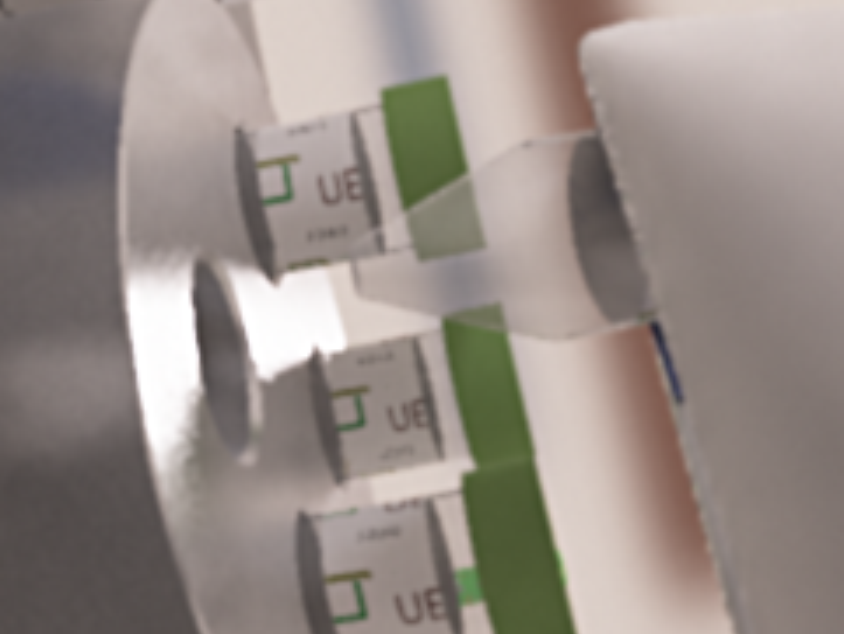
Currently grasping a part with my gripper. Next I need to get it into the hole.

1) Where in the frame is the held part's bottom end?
(354,271)
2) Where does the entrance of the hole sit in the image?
(228,357)
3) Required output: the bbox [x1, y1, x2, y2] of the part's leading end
[348, 245, 359, 297]
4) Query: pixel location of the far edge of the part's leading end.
(350,272)
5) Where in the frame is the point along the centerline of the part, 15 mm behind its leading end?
(525,244)
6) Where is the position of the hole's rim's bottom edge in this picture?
(249,455)
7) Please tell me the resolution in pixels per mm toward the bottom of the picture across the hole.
10.5
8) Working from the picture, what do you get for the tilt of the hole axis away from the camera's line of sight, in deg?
75
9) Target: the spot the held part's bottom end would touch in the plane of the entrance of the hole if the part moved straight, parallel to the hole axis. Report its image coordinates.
(185,302)
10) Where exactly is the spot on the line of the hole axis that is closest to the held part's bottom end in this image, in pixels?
(382,329)
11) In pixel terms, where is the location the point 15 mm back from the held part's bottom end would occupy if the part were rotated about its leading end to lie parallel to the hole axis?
(531,233)
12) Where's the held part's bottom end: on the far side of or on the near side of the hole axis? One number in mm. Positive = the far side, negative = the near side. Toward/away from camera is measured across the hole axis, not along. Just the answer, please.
-10.4
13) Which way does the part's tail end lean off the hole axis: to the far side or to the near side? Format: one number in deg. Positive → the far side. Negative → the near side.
+15
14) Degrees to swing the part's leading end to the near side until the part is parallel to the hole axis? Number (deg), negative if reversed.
-15
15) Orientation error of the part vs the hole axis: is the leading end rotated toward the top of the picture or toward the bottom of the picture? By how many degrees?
3 deg up
